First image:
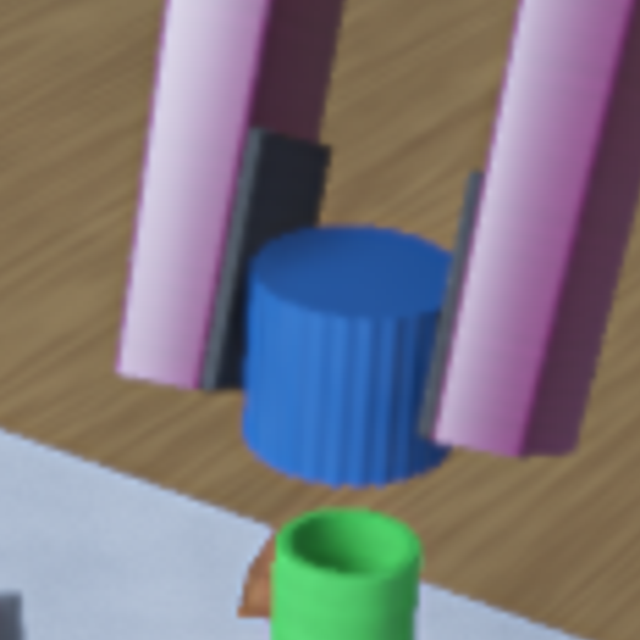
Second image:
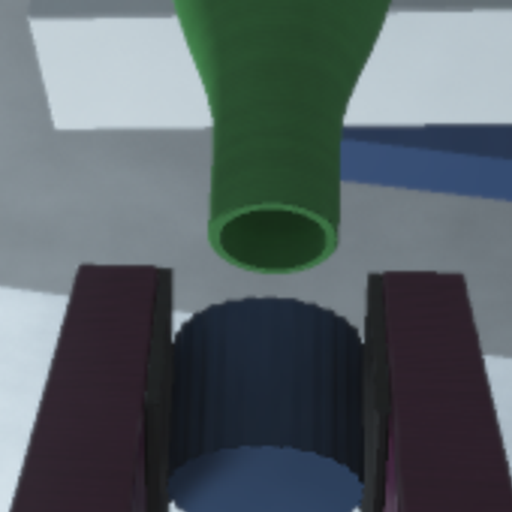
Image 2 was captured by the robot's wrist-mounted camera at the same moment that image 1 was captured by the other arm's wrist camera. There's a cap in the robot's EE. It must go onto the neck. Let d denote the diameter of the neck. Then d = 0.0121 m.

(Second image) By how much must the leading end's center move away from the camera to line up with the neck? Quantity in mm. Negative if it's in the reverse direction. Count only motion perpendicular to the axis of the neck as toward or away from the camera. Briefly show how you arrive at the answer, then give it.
The second image: leading end at (268,346), neck at (273,239)
The first image: leading end at (348,435), neck at (348,542)
Let g be the gap along the axis, d the offset away from the second image's camera, and s the offset to the right in the second image
s ≈ -0.1 mm
In the second image it looks 9.6 mm out along the axis: 0.83 g + 0.56 d = 9.6
In the first image it looks 8.5 mm out along the axis: 0.87 g - 0.47 d - 0.15 s = 8.5
Solving: g = 10.6 mm, d = 1.5 mm
Answer: -1.5
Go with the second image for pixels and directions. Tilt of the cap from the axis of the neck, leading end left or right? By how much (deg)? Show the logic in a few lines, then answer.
Leading end at (268,346)
10 mm back along its center line: (266,446)
If it were straight, that would be at (265,446)
The difference has a component of 1.1 px right
At about 11.57 px/mm, that's 1.1 / 11.57 = 0.1 mm
Its tail end leans asin(0.1 / 10) = 1° that way, so its leading end points left
Answer: 1° left
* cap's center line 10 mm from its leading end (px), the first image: (356,322)
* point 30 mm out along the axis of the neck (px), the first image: (368,204)
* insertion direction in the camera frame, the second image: [0.05, -0.84, 0.53]
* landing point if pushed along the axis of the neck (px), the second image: (271,248)
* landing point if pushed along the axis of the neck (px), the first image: (341,550)
